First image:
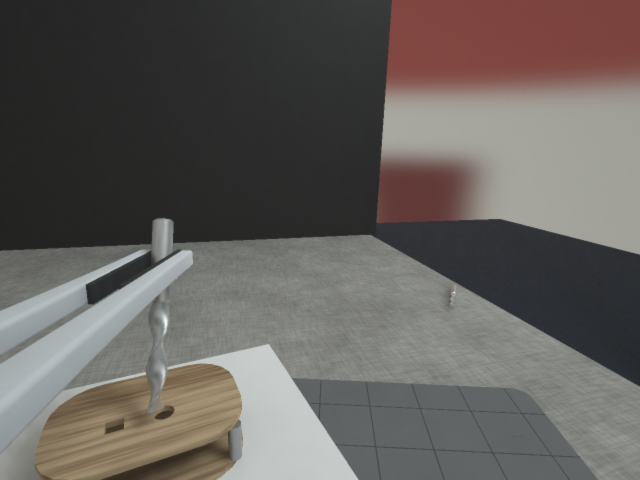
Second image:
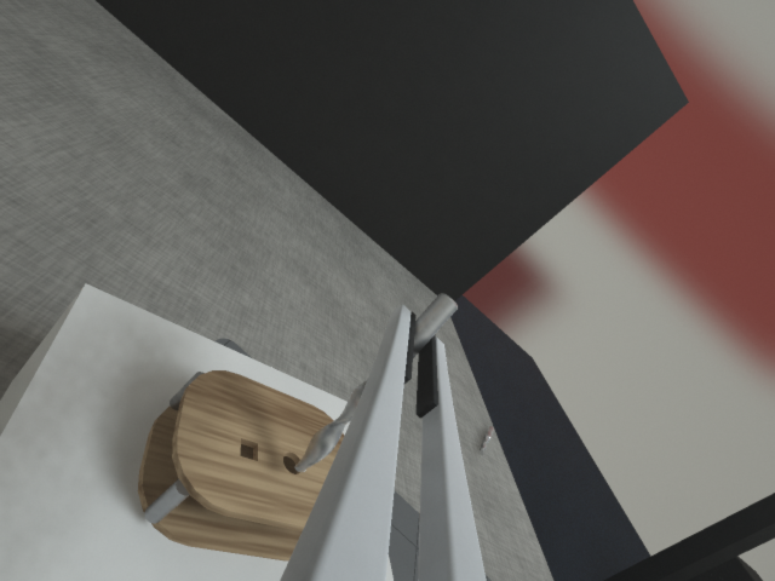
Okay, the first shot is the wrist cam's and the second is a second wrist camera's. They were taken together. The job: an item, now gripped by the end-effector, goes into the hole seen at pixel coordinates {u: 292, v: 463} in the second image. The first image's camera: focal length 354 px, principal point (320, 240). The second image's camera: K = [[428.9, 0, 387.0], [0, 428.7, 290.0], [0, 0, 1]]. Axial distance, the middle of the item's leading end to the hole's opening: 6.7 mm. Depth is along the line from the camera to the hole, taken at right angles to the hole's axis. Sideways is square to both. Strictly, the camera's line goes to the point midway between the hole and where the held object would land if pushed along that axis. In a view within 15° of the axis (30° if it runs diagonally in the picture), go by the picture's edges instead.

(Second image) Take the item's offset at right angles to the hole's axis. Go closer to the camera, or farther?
Farther.

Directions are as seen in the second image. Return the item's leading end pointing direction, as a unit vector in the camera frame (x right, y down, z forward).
[-0.67, 0.74, -0.06]

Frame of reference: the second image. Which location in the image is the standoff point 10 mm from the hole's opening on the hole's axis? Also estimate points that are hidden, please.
(313, 446)

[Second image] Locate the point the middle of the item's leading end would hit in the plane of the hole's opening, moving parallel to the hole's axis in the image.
(286, 479)

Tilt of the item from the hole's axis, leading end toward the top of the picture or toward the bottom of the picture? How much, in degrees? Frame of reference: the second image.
down, 9.2 deg

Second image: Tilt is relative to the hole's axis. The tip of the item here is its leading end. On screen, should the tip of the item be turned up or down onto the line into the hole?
up

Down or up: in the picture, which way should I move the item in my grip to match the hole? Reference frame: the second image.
up

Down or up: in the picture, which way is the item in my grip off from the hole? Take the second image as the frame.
down

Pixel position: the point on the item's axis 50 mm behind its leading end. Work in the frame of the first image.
(161, 268)

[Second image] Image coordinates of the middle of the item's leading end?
(300, 467)

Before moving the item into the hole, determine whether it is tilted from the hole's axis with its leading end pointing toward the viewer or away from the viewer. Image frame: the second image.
toward

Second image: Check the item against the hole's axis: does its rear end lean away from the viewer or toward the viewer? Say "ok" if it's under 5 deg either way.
away

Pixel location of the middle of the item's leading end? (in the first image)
(154, 410)

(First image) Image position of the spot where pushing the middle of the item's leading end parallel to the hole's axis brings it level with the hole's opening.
(156, 425)

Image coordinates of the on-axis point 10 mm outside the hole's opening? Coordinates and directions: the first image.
(161, 389)

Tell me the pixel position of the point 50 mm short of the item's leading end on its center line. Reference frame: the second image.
(411, 343)

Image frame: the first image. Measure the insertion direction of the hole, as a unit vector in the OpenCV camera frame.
[-0.03, 0.97, 0.25]

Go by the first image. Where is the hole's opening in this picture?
(163, 412)
